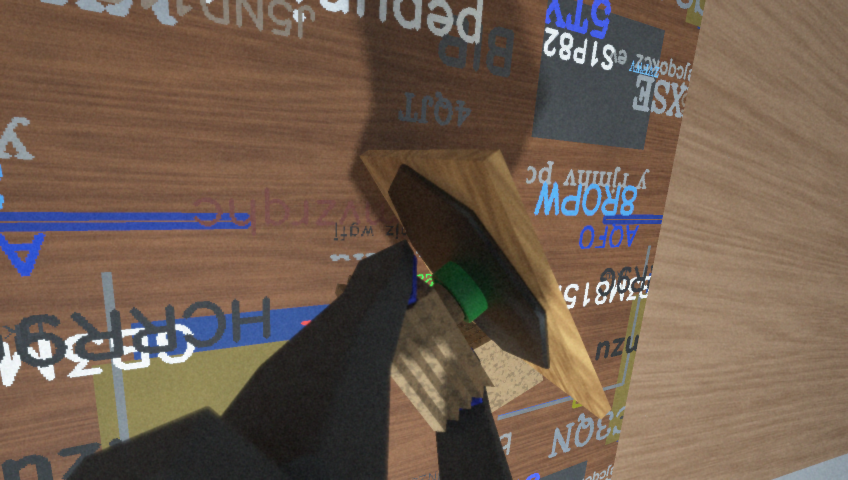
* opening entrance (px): x=449, y=299
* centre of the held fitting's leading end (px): x=450, y=300
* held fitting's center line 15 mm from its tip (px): x=411, y=331
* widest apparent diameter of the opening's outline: 51 px
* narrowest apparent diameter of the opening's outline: 10 px
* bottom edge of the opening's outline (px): x=465, y=319
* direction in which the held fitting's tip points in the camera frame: [0.78, -0.58, 0.23]
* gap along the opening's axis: 0.8 mm
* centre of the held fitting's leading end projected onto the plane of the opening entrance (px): x=452, y=298

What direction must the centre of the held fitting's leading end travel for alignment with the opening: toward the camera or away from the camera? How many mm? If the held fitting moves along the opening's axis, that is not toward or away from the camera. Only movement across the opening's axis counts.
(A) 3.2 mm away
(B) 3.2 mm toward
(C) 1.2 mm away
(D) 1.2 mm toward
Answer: A

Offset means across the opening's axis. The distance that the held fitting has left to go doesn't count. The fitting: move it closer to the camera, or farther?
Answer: Farther

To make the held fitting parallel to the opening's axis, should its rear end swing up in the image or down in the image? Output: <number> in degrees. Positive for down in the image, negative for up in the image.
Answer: 0
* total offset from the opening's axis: 3.2 mm
